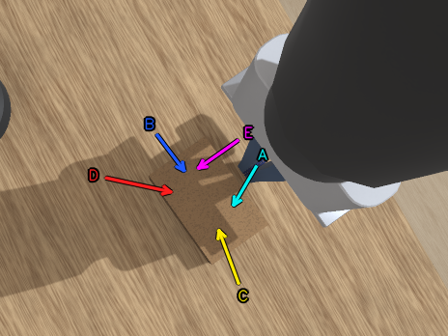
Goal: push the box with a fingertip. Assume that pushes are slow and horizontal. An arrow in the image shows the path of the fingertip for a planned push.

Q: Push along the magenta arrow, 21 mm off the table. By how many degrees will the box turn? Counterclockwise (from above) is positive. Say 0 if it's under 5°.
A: 19
